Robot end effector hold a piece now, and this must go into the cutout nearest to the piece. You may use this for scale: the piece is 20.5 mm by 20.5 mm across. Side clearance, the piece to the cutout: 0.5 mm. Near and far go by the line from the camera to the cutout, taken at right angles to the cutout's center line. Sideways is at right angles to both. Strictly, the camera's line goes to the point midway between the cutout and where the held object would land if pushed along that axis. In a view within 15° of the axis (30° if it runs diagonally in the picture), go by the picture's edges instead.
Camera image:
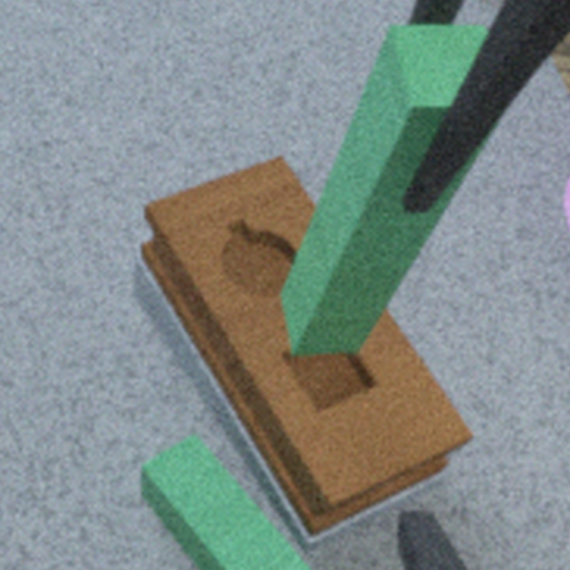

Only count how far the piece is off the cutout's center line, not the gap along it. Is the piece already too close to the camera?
No

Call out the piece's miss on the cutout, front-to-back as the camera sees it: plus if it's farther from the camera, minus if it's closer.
+7.0 mm

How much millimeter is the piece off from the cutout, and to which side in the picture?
8.5 mm to the left

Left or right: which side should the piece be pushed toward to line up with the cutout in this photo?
right

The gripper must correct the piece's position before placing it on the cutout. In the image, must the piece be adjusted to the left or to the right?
To the right

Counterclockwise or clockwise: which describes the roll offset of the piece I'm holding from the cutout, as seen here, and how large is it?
Clockwise, 20°.

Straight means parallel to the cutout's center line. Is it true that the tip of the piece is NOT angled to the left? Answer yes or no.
no

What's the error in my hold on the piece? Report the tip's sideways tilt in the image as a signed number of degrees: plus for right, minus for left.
-2°
